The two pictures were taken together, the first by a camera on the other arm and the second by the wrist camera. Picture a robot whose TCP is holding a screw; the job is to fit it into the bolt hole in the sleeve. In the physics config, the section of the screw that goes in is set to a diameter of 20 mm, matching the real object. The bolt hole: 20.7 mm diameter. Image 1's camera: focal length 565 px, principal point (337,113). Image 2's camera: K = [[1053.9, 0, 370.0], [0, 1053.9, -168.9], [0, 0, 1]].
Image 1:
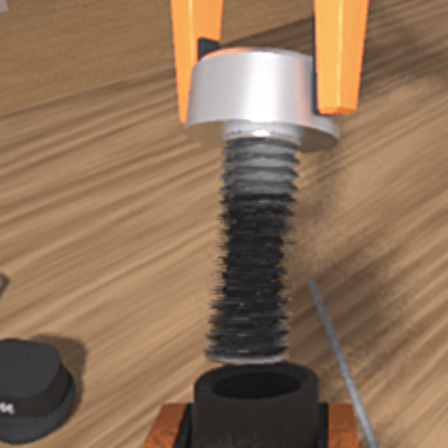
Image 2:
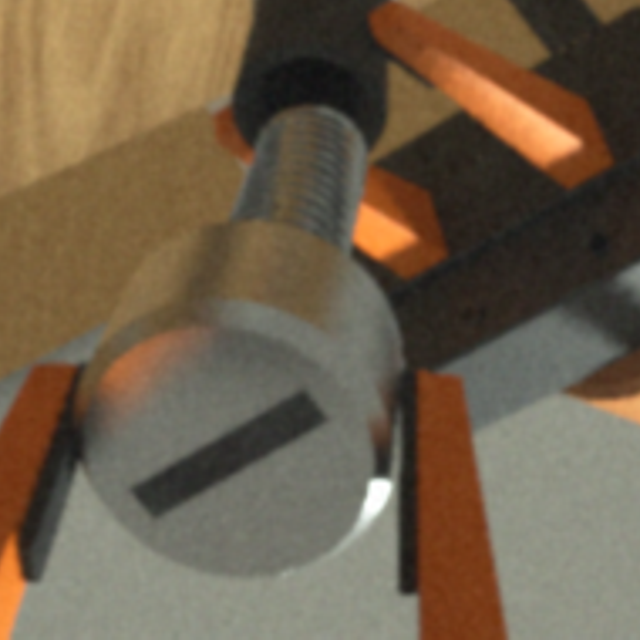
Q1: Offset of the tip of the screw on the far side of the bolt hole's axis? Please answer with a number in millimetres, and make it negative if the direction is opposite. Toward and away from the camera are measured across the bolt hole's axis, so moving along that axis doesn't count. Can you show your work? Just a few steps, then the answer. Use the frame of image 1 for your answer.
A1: Image 1: leading end at (246,358), bolt hole at (257,379)
Image 2: leading end at (313,153), bolt hole at (309,110)
Let g be the gap along the axis, d the offset away from image 1's camera, and s the offset to the right in image 1
s ≈ -2.5 mm
In image 1 it looks 4.3 mm out along the axis: 0.95 g + 0.32 d = 4.3
In image 2 it looks 1.9 mm across the axis (right is positive): -0.8 d + 0.6 s = 1.9
Solving: g = 6.0 mm, d = -4.2 mm
=> -4.2

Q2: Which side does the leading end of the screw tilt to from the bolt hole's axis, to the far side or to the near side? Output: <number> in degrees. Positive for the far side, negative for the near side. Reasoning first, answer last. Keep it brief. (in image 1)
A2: If it were straight, the screw would be seen about 73° from end-on
It's seen about 82° from end-on
Its tail end leans 82 - 73 = 9° to the far side, so its leading end points to the near side
=> -9

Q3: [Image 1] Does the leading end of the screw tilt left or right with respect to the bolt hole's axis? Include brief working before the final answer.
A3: Leading end at (246,358)
50 mm back along its center line: (262,141)
If it were straight, that would be at (250,136)
The difference has a component of 12.1 px right
At about 4.19 px/mm, that's 12.1 / 4.19 = 2.9 mm
Its tail end leans asin(2.9 / 50) = 3° that way, so its leading end points left
=> Left

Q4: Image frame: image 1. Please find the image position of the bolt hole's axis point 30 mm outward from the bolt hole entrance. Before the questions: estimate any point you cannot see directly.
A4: (259,246)

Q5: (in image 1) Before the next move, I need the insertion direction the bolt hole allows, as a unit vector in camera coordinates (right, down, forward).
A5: [0.00, 0.99, -0.11]

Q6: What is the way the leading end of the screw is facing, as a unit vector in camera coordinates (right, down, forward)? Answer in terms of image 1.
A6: [-0.04, 0.96, -0.26]

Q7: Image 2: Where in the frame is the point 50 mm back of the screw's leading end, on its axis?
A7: (258,347)

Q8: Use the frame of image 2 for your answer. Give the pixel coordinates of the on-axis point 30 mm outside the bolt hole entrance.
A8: (292,227)

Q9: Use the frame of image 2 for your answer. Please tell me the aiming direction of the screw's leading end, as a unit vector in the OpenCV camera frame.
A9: [0.09, -0.21, 0.97]

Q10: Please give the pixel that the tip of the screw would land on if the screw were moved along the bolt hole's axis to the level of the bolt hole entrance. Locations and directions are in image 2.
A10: (316,132)

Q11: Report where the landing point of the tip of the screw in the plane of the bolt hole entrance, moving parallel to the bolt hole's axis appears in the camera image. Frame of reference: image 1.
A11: (245,386)

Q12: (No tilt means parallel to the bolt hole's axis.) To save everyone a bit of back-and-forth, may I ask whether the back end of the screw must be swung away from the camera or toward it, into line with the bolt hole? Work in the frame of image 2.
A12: Away
